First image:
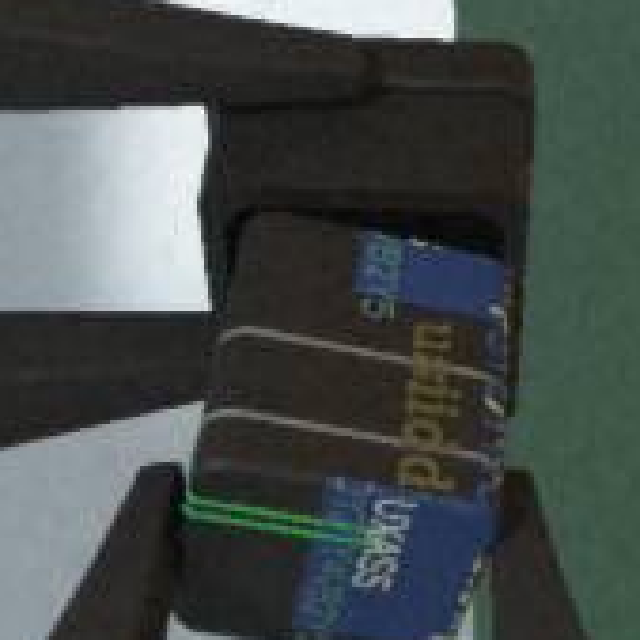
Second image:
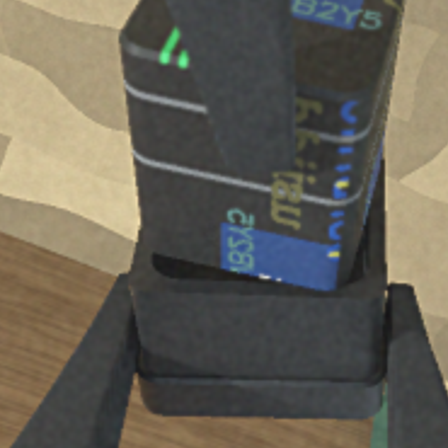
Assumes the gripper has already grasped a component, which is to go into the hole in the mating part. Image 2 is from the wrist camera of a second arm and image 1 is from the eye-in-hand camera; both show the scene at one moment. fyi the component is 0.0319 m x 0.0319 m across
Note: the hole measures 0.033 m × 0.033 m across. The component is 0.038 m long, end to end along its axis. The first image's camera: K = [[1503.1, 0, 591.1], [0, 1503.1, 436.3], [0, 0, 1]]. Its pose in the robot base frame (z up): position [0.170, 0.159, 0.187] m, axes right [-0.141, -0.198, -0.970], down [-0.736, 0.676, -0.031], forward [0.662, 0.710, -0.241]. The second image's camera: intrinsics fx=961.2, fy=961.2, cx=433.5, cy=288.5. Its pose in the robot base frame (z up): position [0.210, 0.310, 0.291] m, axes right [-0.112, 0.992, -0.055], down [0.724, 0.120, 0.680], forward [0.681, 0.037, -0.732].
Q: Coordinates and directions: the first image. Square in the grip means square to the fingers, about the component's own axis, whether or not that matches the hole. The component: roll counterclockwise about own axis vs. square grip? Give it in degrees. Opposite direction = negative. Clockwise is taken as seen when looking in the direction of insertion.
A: -11

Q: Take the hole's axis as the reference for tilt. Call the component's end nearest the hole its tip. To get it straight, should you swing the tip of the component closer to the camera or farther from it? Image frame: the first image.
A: farther

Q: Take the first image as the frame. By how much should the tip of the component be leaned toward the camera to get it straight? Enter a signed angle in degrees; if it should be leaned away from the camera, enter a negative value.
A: -3°

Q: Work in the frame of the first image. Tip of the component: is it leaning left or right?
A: Right.

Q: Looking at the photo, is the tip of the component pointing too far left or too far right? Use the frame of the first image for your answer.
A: It's pointing too far right.

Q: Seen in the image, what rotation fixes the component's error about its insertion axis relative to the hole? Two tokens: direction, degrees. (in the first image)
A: anticlockwise 11

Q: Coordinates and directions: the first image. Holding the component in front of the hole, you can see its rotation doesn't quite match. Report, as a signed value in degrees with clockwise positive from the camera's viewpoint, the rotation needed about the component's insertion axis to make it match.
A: -11 degrees

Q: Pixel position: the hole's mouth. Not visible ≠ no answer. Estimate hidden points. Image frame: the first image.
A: (368, 314)

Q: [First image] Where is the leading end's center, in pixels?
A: (363, 323)

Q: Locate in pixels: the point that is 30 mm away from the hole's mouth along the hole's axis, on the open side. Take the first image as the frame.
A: (356, 497)

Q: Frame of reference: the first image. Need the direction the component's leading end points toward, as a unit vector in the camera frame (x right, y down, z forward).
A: [0.00, -0.76, 0.65]

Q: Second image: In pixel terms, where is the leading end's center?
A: (267, 201)

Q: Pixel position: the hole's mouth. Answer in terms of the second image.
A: (267, 206)

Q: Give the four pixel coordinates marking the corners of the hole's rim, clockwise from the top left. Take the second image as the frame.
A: (175, 135), (368, 145), (369, 285), (147, 278)

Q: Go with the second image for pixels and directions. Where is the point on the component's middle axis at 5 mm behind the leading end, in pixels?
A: (268, 179)

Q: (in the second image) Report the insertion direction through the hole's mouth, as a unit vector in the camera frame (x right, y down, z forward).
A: [-0.11, 0.66, 0.74]

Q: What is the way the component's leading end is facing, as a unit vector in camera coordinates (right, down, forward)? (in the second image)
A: [-0.15, 0.62, 0.77]

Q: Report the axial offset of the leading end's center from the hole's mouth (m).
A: 0.0016 m

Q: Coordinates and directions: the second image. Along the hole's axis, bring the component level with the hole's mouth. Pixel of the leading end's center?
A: (267, 208)

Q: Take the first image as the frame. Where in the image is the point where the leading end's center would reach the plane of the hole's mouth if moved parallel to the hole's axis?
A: (363, 315)
